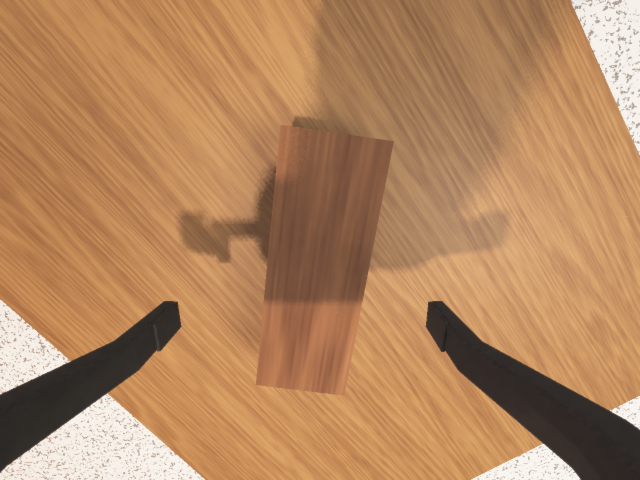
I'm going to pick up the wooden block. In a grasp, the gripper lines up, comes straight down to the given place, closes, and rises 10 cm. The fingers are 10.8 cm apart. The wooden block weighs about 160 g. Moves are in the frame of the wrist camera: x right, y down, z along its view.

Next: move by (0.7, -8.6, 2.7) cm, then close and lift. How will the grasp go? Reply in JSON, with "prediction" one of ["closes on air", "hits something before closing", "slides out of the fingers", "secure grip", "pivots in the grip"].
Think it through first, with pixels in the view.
Open fingertips: (217, 139) and (420, 138)
Their height above the table: 1.2 cm
Way in: clear.
The fingers overlap it by 2.4 cm from their tips.
Width at the pads: 5.2 cm
Once gripped, the pads press on it head-on.
Weight: about 160 g
Center of mass: (317, 265), 6.9 cm horizontally from the middle of where it's gripped
The pads can hold that.
Answer: {"prediction": "secure grip"}
